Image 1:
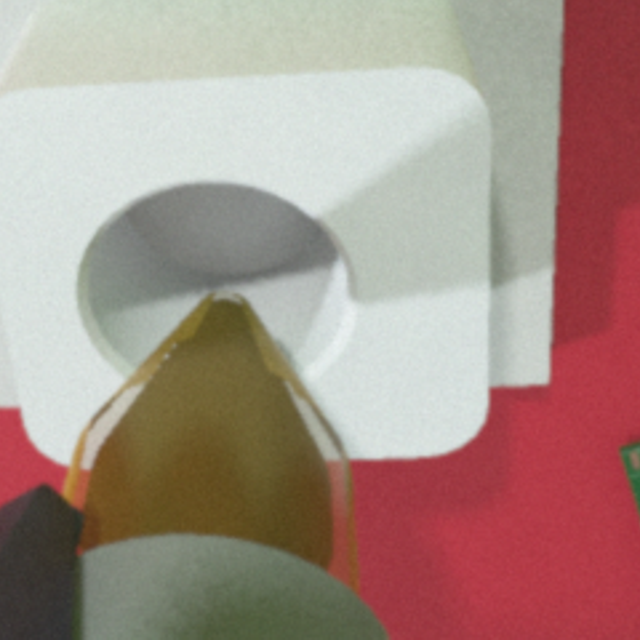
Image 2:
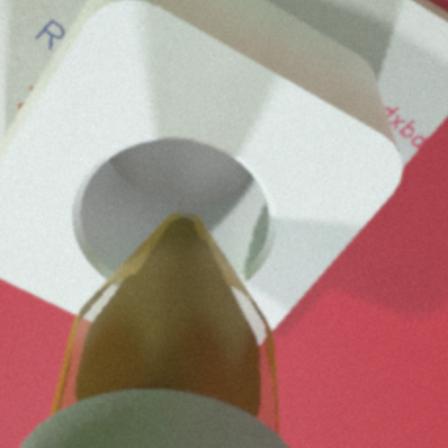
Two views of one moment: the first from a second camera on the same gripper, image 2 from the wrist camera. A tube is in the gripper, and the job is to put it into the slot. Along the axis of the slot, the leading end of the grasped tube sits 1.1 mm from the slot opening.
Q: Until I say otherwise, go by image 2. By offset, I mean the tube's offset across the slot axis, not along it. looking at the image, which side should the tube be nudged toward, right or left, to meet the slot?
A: left
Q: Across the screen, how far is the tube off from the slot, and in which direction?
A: 1.6 mm to the right
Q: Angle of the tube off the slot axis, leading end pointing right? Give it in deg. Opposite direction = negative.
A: 0
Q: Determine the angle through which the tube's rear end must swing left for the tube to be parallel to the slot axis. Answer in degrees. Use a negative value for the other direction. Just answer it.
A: 0
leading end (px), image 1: (224, 314)
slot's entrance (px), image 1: (216, 299)
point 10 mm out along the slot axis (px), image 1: (211, 358)
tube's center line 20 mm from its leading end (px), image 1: (214, 445)
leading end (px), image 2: (183, 228)
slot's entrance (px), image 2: (174, 224)
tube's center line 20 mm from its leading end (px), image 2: (174, 324)
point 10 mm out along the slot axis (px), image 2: (169, 267)
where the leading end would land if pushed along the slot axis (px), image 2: (184, 224)
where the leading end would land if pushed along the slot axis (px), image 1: (225, 308)
